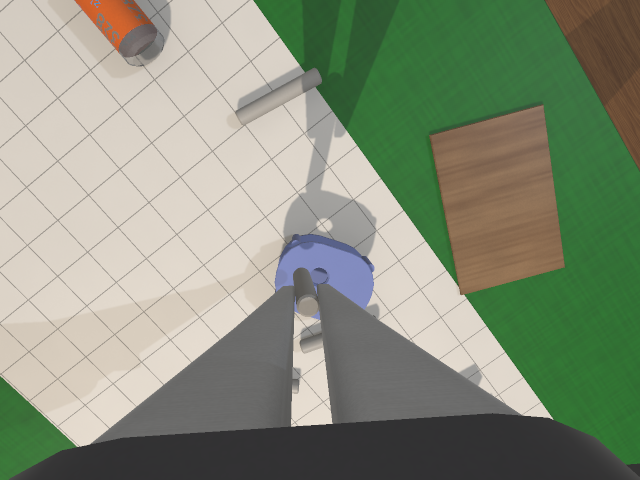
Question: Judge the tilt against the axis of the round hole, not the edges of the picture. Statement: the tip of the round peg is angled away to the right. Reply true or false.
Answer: false
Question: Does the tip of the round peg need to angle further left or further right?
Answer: Further right
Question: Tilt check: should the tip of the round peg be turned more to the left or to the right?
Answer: right
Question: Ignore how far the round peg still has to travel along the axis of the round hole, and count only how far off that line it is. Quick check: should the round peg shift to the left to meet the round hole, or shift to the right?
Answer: It should shift to the right.
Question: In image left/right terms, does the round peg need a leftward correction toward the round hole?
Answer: No
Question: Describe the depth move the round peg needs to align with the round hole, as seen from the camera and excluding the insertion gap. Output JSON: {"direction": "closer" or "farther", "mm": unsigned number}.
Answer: {"direction": "farther", "mm": 5.3}
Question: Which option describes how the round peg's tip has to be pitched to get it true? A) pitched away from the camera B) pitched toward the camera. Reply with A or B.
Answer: B
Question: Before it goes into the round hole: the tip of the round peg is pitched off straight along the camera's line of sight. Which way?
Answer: Away from the lens
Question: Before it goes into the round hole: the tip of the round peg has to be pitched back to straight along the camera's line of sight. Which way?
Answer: Toward the lens
